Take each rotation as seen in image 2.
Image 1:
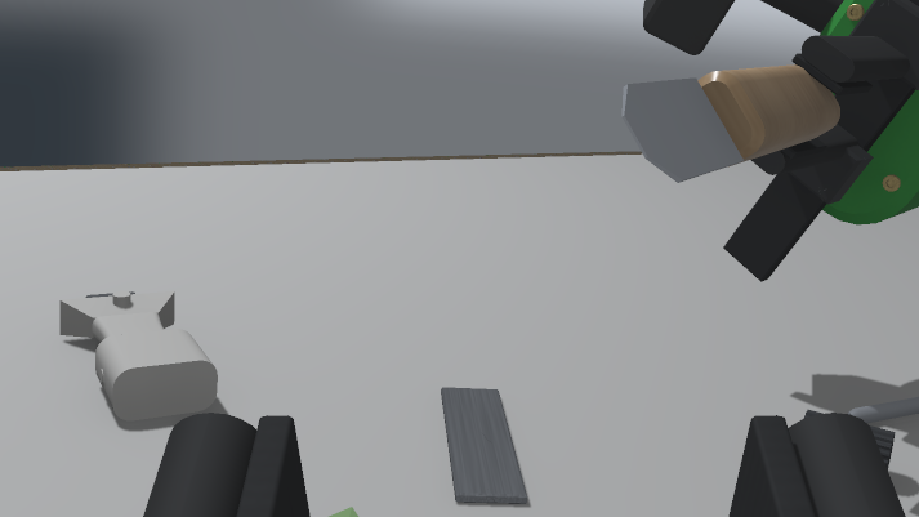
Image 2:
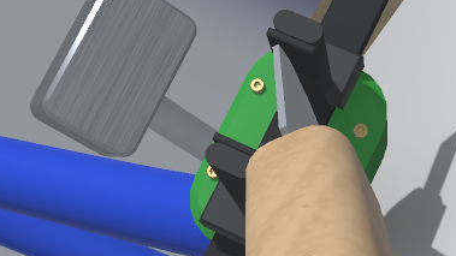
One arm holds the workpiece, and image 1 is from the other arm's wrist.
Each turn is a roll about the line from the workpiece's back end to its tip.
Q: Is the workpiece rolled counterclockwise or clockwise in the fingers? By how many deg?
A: 23° counterclockwise
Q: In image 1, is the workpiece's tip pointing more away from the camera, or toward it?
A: toward
